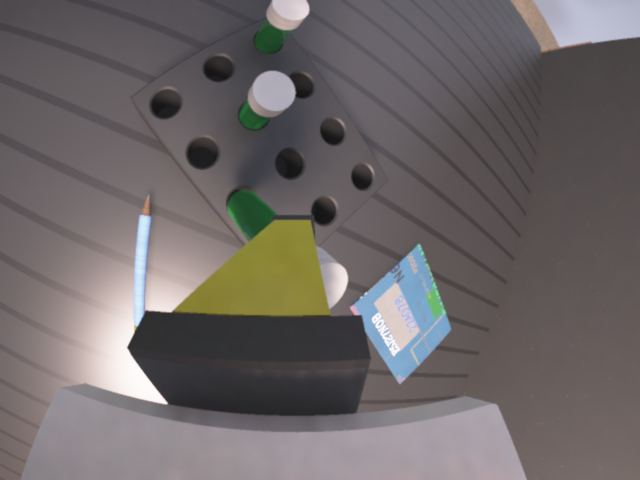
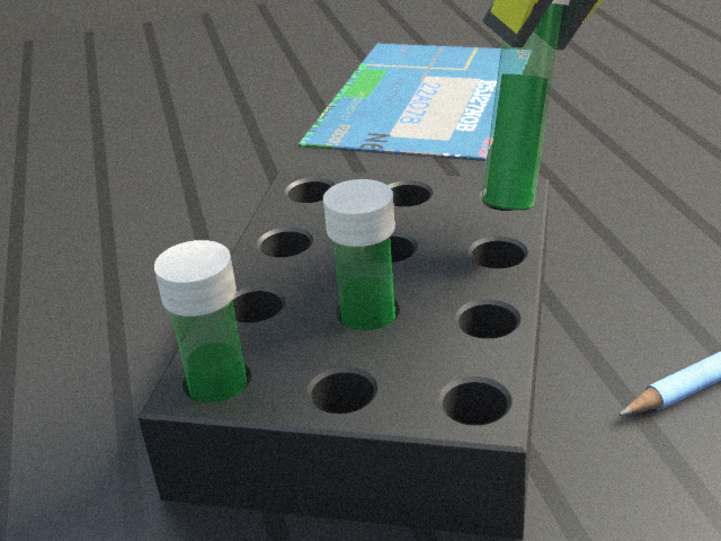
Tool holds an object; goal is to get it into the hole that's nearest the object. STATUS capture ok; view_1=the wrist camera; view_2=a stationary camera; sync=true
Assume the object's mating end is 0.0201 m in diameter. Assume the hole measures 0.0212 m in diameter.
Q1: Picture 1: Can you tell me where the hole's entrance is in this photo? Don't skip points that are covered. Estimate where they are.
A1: (243,202)
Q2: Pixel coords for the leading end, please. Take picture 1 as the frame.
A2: (243,204)
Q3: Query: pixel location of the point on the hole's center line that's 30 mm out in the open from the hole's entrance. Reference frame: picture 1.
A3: (251,203)
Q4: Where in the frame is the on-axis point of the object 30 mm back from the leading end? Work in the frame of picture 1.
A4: (260,225)
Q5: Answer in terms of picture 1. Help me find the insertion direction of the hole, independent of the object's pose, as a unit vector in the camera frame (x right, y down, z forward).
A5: [-0.44, -0.13, 0.89]
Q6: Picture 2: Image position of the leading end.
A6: (507,205)
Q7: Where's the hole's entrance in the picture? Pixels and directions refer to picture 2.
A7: (497,251)
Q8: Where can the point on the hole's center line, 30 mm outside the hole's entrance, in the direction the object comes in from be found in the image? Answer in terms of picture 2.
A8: (498,186)
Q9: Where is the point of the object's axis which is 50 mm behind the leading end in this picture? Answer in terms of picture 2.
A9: (525,73)
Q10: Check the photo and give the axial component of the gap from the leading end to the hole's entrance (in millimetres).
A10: 23.0 mm
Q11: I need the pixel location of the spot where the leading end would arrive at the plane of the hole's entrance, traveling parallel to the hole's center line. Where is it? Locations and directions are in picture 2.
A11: (506,254)
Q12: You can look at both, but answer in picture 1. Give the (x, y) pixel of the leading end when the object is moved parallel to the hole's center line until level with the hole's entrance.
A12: (237,204)
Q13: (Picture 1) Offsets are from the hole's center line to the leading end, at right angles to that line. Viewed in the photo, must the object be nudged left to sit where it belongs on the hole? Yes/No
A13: No
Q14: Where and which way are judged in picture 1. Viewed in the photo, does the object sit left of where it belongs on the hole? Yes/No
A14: Yes
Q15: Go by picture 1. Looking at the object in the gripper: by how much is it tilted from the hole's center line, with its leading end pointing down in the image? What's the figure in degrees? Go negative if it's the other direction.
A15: -19
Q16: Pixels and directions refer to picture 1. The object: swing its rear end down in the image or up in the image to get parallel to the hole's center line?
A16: Up
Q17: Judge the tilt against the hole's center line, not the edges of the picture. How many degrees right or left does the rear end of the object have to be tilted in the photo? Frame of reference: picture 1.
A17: 8° left.
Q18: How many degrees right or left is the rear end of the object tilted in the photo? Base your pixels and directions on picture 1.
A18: 8° right.
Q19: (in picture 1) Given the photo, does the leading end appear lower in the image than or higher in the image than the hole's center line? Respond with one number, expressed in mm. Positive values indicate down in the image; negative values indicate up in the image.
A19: 0.7
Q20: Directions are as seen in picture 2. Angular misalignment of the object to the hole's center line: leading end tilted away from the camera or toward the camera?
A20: Toward
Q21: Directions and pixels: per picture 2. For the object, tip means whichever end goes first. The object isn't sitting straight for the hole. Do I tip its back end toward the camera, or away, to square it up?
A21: Toward
